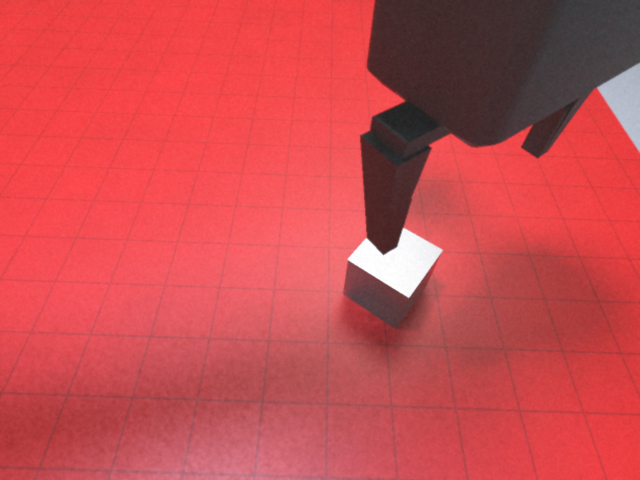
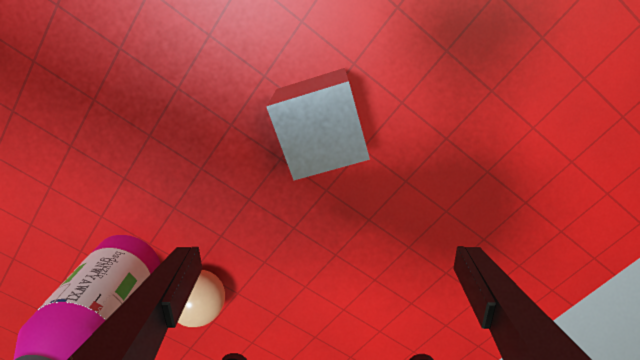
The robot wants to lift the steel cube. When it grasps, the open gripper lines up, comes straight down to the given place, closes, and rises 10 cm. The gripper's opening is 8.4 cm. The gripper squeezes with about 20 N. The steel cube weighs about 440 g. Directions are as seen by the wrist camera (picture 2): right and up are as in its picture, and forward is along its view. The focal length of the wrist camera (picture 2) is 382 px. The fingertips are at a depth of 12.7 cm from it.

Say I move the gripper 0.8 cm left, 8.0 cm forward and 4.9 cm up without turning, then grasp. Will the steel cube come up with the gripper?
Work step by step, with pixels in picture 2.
Open fingertips: [232, 137] and [387, 136]
Their height above the table: 1.2 cm
Way in: clear.
The fingers overlap it by 2.7 cm from their tips.
Width at the pads: 3.9 cm
Once gripped, the pads press on it head-on.
Weight: about 440 g
Center of mass: [320, 121], 1.3 cm horizontally from the middle of where it's gripped
The pads can hold that.
Answer: Yes.
